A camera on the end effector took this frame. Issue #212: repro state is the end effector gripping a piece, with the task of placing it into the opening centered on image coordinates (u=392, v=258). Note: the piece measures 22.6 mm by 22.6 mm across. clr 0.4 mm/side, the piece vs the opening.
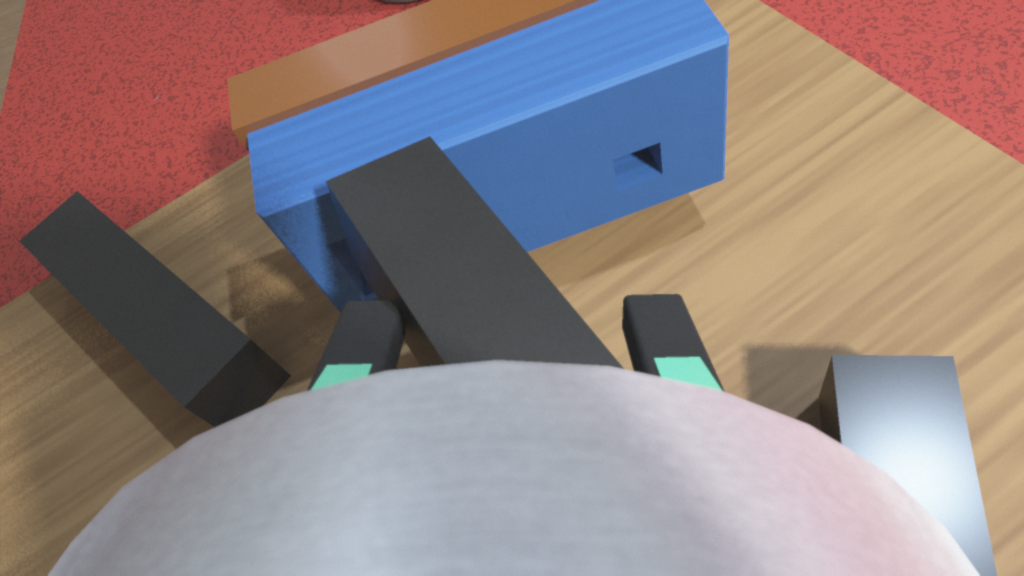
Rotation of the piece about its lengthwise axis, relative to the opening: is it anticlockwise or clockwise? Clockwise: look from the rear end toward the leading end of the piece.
clockwise
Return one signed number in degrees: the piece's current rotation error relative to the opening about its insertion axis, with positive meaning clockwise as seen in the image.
11
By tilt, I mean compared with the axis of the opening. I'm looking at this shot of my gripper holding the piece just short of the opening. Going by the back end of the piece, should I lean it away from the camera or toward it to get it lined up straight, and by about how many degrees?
Away from the camera, 4°
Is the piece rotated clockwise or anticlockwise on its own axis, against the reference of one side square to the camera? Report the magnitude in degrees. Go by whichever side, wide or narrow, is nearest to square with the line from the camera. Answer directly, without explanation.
clockwise, 15 degrees
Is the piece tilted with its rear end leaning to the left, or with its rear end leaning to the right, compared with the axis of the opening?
right
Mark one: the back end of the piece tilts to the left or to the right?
right
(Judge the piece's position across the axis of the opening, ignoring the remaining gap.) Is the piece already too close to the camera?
Yes
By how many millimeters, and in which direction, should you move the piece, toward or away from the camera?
26.9 mm away from the camera
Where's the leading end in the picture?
(389, 198)
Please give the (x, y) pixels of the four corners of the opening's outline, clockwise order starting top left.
(327, 248), (422, 212), (451, 267), (365, 299)
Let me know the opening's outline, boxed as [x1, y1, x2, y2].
[327, 212, 451, 299]
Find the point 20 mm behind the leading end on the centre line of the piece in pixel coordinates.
(433, 260)
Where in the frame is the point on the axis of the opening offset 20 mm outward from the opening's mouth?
(408, 326)
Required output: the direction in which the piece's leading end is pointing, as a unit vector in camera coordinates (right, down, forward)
[-0.51, -0.66, 0.55]
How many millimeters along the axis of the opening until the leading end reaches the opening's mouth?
5.8 mm
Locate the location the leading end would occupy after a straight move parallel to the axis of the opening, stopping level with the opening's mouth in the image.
(384, 179)
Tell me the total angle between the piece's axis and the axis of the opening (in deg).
16 degrees
